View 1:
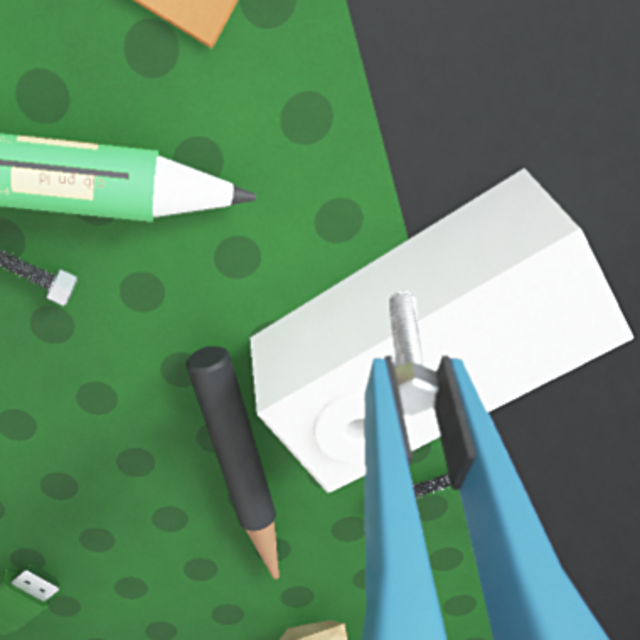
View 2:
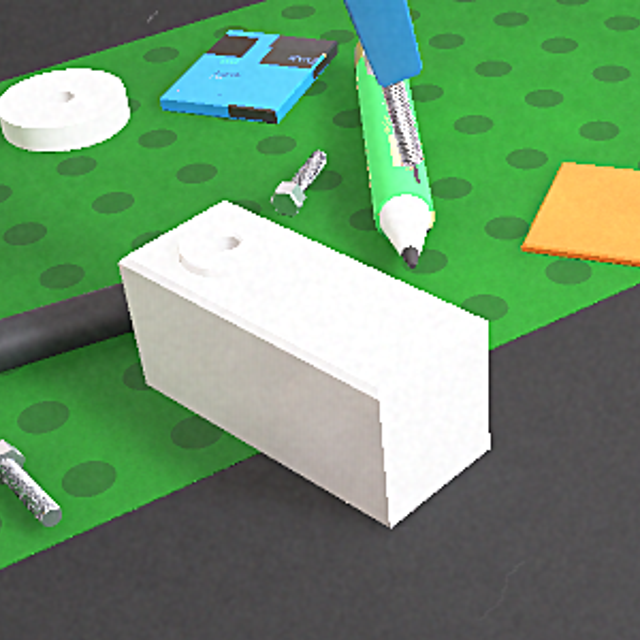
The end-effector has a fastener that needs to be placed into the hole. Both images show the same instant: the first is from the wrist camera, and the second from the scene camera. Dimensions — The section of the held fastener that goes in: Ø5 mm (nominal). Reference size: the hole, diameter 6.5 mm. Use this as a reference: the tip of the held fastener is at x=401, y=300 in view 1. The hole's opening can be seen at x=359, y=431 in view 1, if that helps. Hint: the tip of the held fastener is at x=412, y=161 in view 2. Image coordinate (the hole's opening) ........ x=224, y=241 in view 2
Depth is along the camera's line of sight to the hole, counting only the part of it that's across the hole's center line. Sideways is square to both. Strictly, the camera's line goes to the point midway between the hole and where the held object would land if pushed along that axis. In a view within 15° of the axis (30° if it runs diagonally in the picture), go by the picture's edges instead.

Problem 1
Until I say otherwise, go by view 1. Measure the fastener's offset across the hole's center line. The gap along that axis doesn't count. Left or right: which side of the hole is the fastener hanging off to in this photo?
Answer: right
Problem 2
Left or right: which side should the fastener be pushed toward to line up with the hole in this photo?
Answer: left
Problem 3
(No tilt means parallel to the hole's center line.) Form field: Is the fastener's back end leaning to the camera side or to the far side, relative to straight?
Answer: The back end leans 7° to the far side.
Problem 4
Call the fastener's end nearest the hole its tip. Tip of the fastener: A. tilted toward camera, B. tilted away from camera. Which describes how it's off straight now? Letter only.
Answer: A
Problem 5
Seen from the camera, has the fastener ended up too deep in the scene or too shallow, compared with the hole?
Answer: Too shallow
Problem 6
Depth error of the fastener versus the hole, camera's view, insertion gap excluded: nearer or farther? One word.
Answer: nearer
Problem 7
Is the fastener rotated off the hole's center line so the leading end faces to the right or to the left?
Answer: Right
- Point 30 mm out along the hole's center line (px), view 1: x=383, y=523
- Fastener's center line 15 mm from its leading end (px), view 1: x=407, y=354
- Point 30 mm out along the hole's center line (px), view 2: x=203, y=114
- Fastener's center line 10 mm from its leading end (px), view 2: x=401, y=118
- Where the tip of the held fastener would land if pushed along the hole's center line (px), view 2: x=415, y=214
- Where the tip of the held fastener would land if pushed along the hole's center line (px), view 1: x=388, y=268
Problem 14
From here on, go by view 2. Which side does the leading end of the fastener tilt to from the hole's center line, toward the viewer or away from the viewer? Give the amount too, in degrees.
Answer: 5 degrees toward
